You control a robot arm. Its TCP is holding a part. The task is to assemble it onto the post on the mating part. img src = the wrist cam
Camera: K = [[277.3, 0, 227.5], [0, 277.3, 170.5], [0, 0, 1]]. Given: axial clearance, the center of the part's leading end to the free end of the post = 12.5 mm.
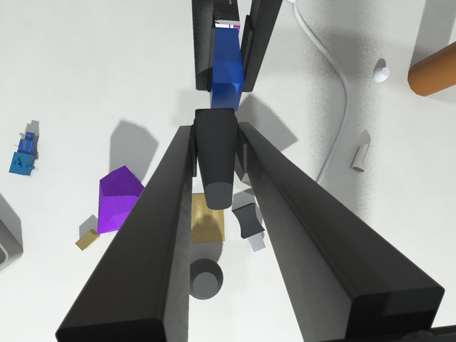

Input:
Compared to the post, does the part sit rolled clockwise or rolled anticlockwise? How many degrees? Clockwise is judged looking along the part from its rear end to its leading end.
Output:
anticlockwise, 6 degrees
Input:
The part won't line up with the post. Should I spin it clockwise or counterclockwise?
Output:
Spin it 6° clockwise.
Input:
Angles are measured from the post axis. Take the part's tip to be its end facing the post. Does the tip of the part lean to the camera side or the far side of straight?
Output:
It leans to the far side, by 9°.
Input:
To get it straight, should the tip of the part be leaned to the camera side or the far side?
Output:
Lean it 9° to the camera side.
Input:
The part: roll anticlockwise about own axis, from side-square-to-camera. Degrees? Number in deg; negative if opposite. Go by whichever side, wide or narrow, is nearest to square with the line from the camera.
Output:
-1
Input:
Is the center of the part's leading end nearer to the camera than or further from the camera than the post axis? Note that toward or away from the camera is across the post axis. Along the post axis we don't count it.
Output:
further
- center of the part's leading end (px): (215,126)
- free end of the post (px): (226,98)
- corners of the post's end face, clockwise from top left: (213,82), (244,83), (237,111), (210,110)
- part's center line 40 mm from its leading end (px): (219,193)
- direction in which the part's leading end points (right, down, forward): [-0.07, -0.83, 0.55]
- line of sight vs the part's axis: 47 degrees
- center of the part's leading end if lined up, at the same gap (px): (227,118)
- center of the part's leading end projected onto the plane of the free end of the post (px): (214,107)
